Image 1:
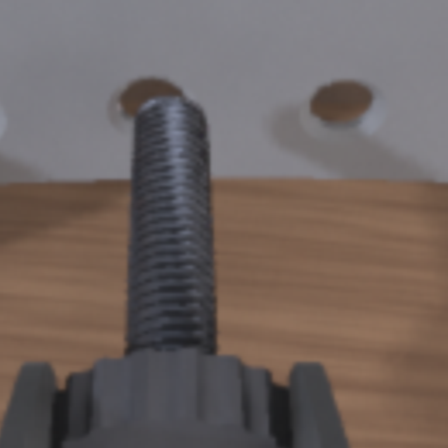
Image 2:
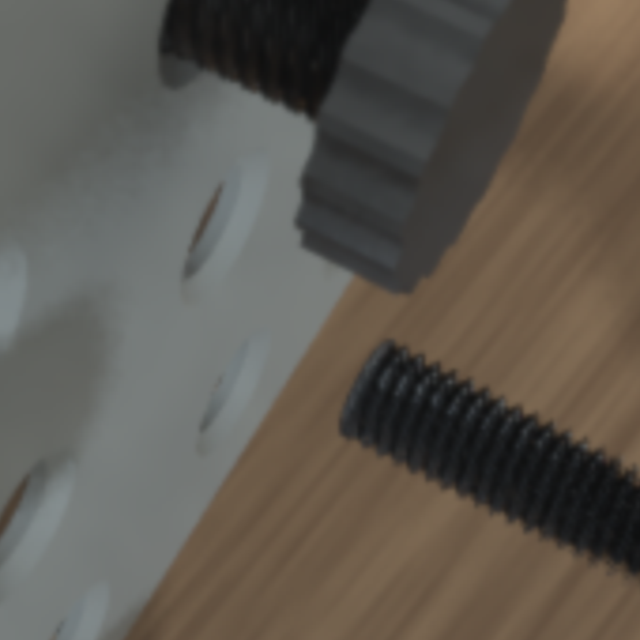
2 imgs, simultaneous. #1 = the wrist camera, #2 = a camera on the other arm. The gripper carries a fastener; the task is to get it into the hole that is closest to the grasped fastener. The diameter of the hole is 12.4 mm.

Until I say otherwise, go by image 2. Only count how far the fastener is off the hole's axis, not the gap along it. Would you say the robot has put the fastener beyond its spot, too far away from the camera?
No
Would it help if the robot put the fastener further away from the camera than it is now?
Yes
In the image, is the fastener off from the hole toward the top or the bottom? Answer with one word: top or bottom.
top
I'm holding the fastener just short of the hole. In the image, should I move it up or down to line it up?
down
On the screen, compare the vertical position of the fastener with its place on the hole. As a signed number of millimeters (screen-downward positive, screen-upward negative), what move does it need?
+7.0 mm
